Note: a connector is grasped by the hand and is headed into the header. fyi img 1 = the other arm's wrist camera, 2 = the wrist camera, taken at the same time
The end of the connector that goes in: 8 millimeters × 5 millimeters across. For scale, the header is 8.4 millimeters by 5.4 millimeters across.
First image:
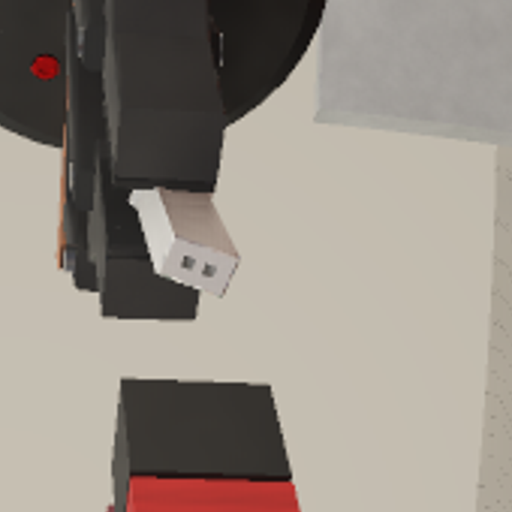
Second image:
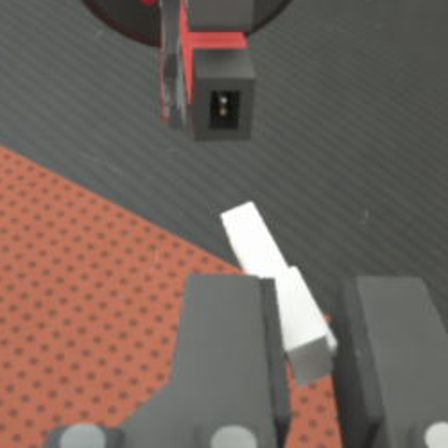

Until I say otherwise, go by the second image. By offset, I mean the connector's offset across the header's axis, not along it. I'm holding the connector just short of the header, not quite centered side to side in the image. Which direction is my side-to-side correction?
Rightward.
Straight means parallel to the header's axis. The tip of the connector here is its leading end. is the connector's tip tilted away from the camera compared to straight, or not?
no
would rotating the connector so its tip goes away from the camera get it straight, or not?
yes
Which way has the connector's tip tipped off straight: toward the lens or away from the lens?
Toward the lens, by 3°.
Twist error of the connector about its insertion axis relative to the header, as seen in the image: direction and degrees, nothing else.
counterclockwise 18°
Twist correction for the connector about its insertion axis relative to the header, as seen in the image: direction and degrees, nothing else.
clockwise 18°
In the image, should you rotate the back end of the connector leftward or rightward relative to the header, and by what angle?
Leftward, 12°
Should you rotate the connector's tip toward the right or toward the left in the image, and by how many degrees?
Toward the right, 12°
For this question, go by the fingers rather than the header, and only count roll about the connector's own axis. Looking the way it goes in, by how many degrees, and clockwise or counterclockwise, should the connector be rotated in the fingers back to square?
It should be rotated 18° clockwise back to square.
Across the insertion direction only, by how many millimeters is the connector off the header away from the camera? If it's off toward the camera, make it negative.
+4 mm
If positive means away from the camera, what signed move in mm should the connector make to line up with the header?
-4 mm
